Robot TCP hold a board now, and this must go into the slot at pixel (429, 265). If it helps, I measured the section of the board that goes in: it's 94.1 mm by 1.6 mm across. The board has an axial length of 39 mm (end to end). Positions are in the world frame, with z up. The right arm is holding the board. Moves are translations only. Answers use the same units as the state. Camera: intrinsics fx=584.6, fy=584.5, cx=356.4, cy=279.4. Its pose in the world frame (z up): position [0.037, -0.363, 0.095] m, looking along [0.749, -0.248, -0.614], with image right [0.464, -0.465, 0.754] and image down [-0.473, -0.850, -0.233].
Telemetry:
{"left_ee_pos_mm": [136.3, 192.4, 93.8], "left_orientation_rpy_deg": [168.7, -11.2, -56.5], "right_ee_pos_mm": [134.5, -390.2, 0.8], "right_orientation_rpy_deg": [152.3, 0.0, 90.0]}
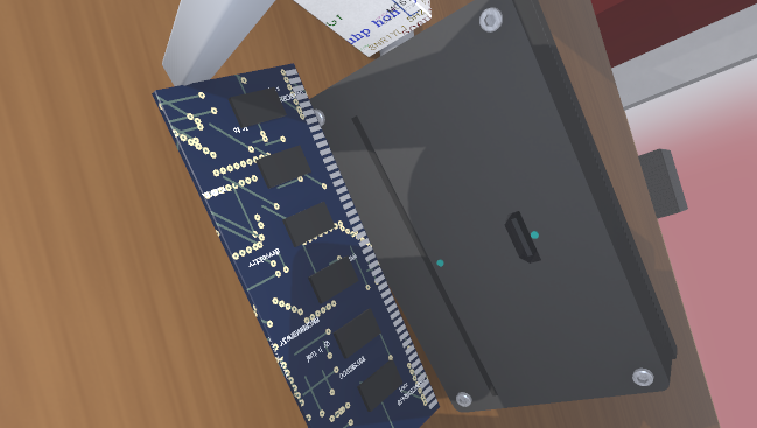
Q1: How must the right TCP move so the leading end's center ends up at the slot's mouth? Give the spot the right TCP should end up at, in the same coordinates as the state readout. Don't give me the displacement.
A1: [157.7, -408.6, -0.7]

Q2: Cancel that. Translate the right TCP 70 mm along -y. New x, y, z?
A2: [134.5, -460.2, 0.8]
